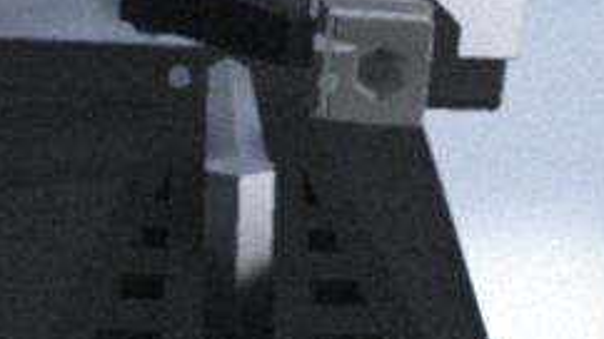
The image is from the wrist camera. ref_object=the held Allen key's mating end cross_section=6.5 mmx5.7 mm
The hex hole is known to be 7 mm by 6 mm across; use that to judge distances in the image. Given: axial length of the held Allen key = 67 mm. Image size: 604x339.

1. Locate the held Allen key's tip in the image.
(228,79)
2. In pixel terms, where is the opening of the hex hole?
(379,72)
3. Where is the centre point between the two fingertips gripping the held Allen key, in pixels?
(234,132)
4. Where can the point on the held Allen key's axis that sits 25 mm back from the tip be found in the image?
(231,114)
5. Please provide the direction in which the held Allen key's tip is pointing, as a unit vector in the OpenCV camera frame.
[0.02, -0.25, 0.97]
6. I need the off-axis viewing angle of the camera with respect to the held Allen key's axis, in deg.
10
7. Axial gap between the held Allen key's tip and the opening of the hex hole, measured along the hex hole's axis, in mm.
Unclear from nearly end-on: about 0 to 12 mm. A look from the side would help.
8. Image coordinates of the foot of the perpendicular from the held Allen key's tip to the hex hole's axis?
(379,72)
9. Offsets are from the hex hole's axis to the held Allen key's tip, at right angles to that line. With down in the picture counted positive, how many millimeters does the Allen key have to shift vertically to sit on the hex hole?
-1.2 mm
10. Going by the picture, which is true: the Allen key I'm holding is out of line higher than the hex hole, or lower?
lower
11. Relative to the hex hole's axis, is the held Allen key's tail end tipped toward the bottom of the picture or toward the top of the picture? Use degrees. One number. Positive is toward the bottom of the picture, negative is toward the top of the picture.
0
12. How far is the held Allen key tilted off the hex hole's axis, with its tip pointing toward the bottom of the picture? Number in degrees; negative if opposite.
0
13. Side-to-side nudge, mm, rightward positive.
21.1 mm
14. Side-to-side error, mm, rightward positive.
-21.1 mm
